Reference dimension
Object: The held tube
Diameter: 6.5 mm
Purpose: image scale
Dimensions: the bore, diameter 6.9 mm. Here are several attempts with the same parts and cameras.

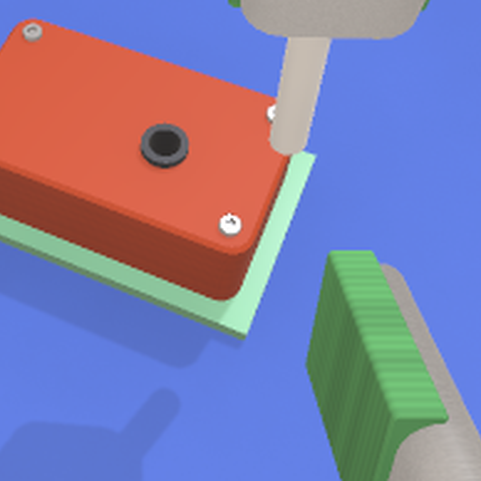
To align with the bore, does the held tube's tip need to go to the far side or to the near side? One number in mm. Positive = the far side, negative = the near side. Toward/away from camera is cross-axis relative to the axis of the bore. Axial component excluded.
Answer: +12.5
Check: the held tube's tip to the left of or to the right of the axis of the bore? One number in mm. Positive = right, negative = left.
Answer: +23.1

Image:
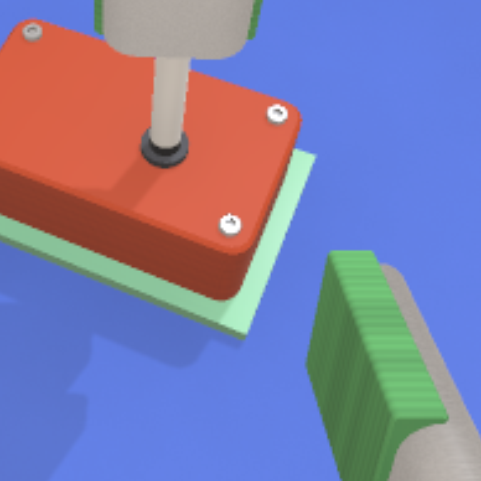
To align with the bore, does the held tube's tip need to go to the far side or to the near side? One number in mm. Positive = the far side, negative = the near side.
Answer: 0.0
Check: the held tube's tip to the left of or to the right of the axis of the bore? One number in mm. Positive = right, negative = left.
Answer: 0.0

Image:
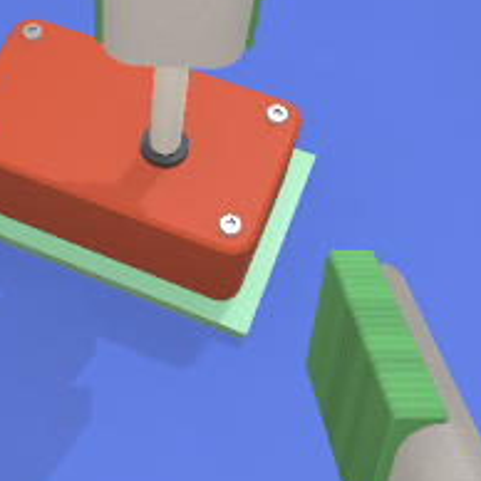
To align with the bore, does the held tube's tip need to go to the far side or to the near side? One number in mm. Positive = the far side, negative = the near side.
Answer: 0.0
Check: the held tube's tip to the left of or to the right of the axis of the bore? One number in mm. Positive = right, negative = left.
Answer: 0.0

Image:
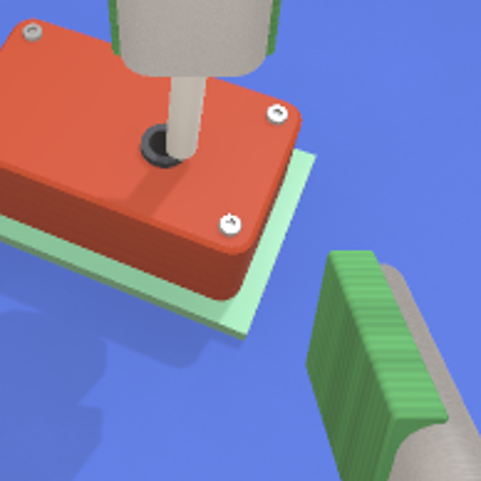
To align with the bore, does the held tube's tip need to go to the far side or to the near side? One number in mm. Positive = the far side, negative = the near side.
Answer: +1.6
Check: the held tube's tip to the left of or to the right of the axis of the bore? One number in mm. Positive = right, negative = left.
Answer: +3.4
